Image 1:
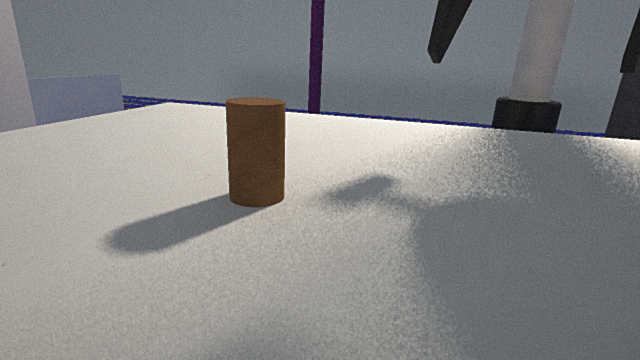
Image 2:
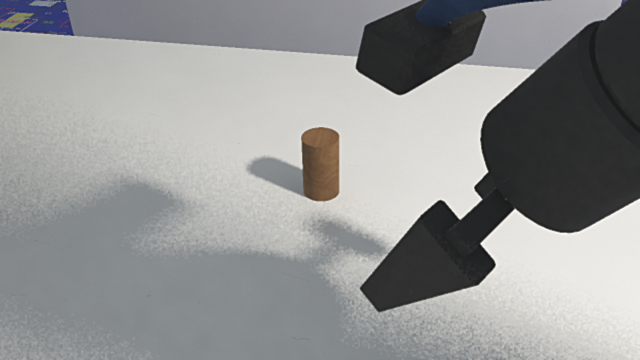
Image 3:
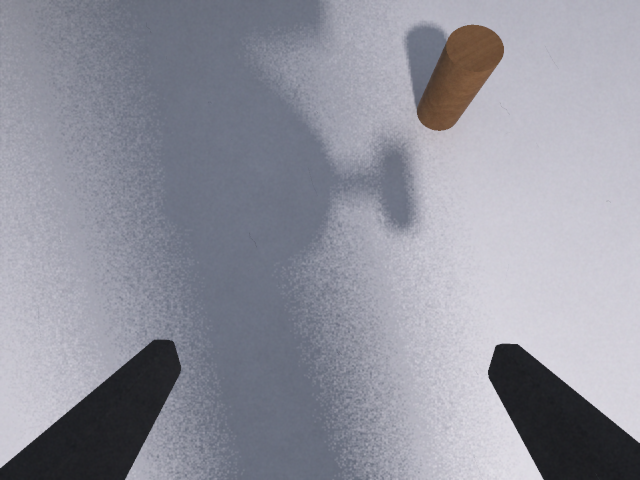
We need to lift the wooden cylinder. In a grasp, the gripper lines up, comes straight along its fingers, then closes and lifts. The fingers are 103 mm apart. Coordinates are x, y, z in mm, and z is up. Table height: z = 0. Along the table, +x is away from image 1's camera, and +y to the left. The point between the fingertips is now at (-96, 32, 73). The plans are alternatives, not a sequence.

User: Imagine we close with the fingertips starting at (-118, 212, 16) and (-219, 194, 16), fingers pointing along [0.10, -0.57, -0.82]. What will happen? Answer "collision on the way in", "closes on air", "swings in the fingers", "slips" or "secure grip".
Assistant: closes on air

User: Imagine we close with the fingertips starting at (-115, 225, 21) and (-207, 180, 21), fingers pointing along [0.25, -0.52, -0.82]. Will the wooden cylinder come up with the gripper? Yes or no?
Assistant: No

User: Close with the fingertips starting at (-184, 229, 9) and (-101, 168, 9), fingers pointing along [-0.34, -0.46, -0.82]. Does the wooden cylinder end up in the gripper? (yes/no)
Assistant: no

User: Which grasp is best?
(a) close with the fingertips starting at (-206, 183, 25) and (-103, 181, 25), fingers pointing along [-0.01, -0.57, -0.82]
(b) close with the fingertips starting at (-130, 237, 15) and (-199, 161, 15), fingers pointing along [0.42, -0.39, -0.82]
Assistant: (a)

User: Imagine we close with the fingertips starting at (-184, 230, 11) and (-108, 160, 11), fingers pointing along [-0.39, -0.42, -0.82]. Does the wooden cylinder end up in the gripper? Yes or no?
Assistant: No

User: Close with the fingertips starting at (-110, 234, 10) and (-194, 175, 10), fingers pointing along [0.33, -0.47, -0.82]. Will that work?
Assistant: No.

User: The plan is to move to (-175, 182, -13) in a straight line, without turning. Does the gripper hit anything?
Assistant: Yes

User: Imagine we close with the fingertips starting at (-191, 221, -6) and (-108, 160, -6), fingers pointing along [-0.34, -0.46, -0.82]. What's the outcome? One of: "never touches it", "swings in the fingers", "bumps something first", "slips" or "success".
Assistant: bumps something first
